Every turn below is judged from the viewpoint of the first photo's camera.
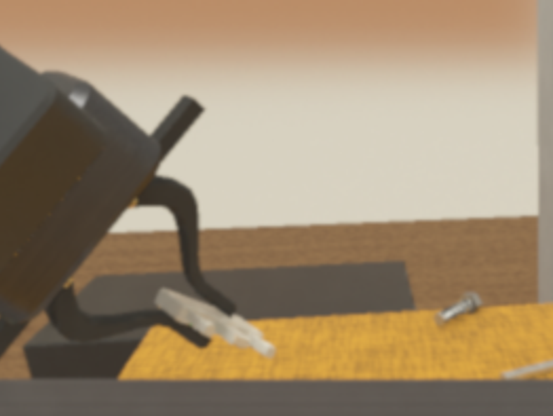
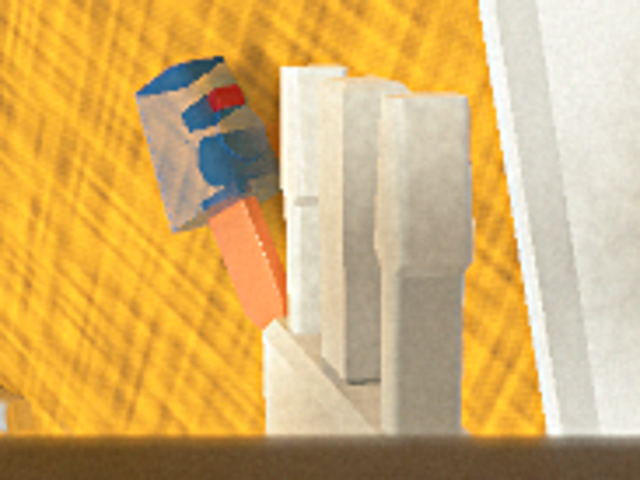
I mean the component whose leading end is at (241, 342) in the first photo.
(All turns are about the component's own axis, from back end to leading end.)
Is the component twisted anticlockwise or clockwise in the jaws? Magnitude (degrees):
anticlockwise, 15 degrees
